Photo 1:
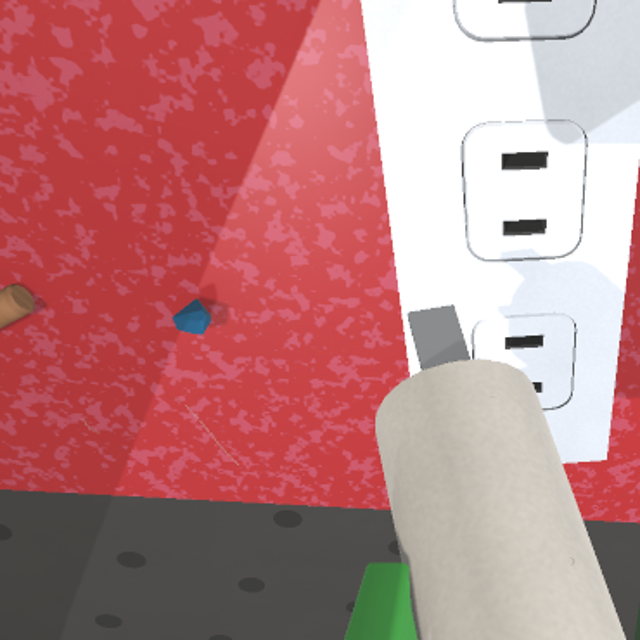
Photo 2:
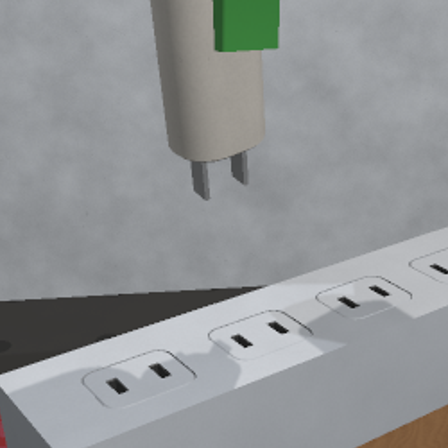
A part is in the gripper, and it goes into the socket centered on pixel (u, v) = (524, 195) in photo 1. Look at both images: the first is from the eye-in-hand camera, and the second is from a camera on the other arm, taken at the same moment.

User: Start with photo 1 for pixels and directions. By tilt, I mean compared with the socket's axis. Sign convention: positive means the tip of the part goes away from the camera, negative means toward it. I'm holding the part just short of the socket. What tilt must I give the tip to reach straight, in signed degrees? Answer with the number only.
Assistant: 8

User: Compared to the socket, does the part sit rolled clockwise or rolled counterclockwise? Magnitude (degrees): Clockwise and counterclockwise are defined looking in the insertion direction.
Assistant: 0 deg

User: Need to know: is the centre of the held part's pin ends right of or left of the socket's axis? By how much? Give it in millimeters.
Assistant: left, 17 mm

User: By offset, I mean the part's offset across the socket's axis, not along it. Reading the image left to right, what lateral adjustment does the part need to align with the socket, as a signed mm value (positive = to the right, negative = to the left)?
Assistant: +17 mm

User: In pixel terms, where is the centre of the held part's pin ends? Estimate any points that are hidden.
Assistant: (433, 343)

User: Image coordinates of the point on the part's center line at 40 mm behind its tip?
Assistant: (503, 594)

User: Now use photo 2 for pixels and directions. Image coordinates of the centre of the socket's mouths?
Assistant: (260, 334)

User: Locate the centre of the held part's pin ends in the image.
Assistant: (221, 188)

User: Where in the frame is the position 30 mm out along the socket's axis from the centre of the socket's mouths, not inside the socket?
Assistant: (256, 239)

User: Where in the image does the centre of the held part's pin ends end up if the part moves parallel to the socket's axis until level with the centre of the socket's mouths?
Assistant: (228, 312)

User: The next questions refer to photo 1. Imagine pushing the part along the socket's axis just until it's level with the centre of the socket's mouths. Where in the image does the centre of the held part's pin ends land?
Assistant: (428, 201)

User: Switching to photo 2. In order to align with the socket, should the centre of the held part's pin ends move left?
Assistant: no

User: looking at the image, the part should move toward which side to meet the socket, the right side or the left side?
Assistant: the right side
